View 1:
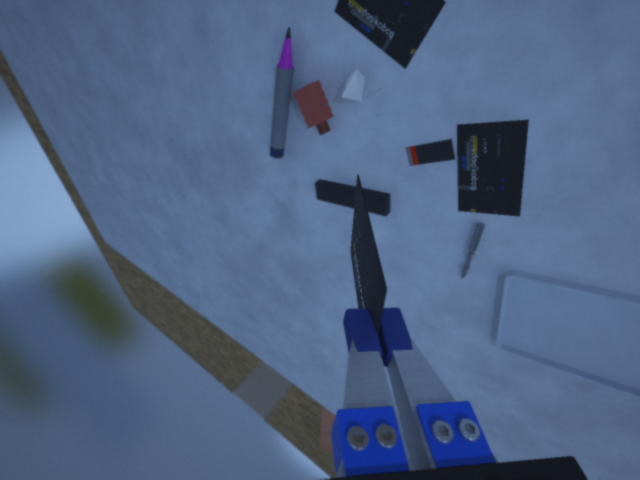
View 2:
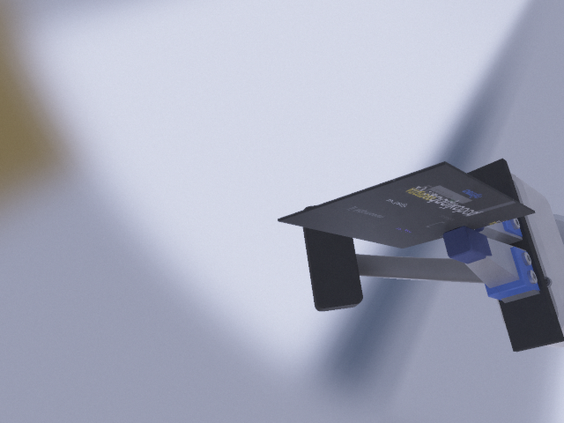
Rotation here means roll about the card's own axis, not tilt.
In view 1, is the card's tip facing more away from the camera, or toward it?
away
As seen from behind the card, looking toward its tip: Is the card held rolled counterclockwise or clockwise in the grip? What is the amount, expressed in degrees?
counterclockwise, 4°
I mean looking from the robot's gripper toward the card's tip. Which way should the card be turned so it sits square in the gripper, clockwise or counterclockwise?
clockwise
